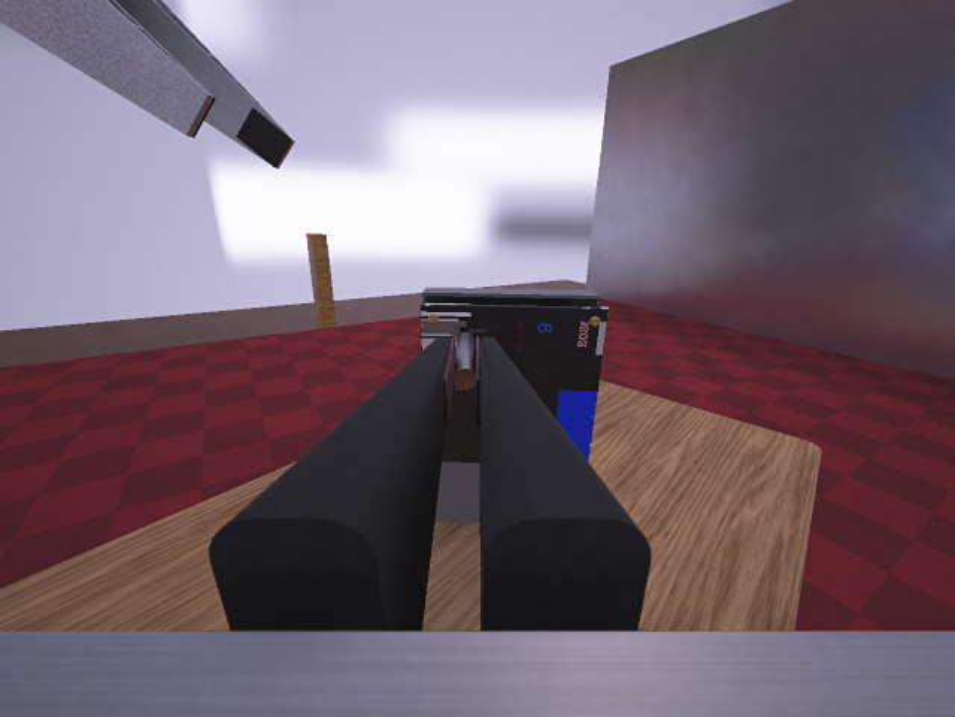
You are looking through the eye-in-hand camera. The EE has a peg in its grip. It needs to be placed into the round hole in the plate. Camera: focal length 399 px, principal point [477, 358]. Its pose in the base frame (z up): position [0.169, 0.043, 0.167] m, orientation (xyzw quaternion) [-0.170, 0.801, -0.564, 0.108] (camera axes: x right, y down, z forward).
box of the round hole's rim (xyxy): [452, 328, 470, 345]
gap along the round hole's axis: 9.6 mm
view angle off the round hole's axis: 17 deg
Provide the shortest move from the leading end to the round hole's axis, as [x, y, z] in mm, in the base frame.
[1.6, 0.7, -1.4]
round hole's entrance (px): [461, 336]
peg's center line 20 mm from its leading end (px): [465, 358]
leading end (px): [464, 340]
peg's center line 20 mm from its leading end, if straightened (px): [463, 357]
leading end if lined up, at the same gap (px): [460, 343]
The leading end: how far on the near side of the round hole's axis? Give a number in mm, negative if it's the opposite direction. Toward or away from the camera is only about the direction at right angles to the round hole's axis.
+1.6
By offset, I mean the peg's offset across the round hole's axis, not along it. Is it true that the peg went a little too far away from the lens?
No
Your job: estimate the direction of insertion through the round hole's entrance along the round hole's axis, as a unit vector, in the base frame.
[0.40, -0.92, 0.00]
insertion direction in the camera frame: [0.00, -0.34, 0.94]
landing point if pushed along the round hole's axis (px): [465, 333]
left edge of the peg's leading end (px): [455, 339]
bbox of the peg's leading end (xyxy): [455, 331, 473, 348]
